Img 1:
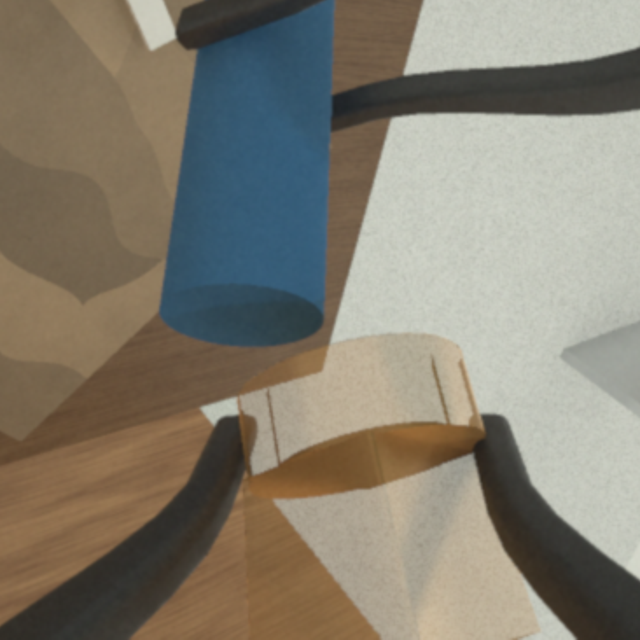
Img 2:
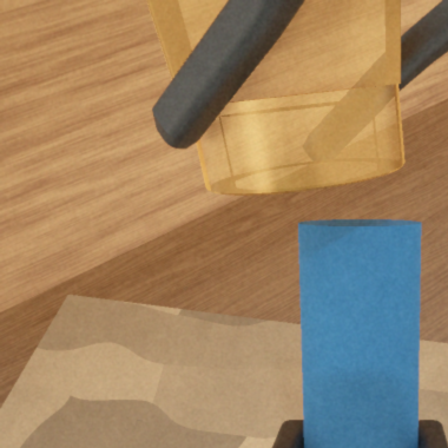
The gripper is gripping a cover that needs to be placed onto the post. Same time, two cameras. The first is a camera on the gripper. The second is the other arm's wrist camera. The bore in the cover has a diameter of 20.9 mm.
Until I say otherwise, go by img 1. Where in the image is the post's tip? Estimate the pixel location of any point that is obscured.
[242, 318]

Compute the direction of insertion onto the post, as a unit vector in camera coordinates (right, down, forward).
[-0.01, -0.87, 0.49]

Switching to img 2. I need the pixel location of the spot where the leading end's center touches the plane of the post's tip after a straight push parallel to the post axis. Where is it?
[308, 227]

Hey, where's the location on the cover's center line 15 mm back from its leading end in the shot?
[289, 60]

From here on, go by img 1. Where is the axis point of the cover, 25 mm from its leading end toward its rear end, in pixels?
[397, 596]

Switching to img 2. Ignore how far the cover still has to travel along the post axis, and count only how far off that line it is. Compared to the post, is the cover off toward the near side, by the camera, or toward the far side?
Toward the near side, 11.3 mm.

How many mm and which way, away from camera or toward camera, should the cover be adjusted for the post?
11.3 mm away from the camera.

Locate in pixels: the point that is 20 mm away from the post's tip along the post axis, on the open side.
[359, 97]

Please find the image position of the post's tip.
[360, 222]

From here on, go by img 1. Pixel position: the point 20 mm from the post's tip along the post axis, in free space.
[228, 481]

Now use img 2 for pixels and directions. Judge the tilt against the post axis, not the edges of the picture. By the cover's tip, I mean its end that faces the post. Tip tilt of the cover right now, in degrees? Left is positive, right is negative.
-6.8°

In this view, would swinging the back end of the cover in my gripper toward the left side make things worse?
Yes

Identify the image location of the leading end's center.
[307, 174]

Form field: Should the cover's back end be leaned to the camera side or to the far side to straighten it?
The back end should be leaned 10.3° to the far side.

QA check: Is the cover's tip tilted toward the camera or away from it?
The tip is tilted 10.3° away from the camera.

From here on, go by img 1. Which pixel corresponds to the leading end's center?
[351, 378]

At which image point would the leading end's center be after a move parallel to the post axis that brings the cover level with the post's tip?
[352, 321]

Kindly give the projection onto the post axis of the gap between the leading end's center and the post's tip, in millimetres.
7.6 mm
